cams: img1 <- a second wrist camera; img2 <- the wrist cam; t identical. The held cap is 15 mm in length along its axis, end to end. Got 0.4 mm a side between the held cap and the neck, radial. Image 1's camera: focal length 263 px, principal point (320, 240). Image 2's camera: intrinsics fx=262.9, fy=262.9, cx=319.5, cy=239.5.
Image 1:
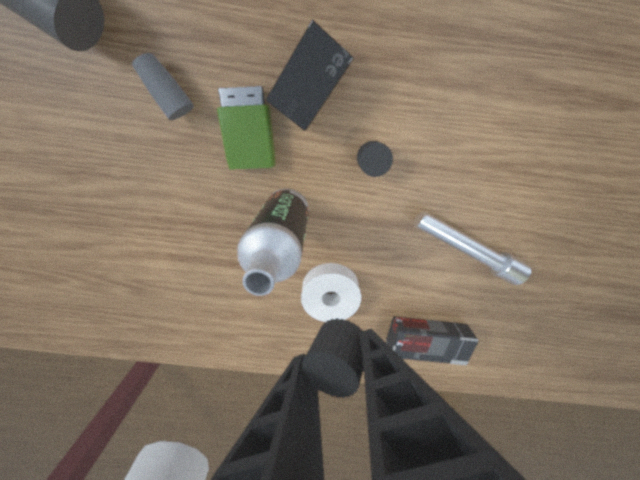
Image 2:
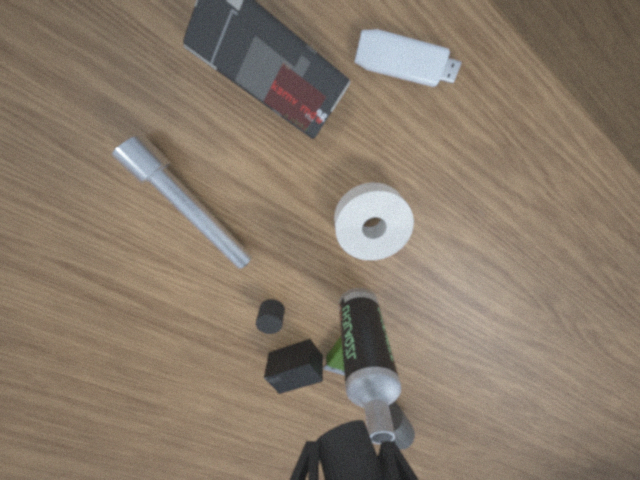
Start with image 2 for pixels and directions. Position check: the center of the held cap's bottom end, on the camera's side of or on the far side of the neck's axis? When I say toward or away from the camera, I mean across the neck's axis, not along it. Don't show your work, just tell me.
camera's side
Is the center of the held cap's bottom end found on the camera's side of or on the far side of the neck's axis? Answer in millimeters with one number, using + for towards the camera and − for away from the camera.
+30.0
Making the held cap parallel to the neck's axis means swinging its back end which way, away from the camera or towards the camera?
towards
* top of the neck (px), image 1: (258, 283)
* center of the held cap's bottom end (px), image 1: (343, 339)
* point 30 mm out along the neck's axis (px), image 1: (230, 353)
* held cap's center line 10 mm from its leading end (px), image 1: (334, 362)
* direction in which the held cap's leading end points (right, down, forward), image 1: [0.36, -0.39, 0.85]
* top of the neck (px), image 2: (381, 438)
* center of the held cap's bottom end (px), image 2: (340, 432)
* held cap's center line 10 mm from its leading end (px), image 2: (352, 469)
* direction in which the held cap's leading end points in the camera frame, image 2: [-0.31, -0.61, 0.73]
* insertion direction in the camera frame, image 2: [0.00, -0.50, 0.87]
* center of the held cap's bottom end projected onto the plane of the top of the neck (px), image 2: (338, 401)
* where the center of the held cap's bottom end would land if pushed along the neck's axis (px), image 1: (342, 318)
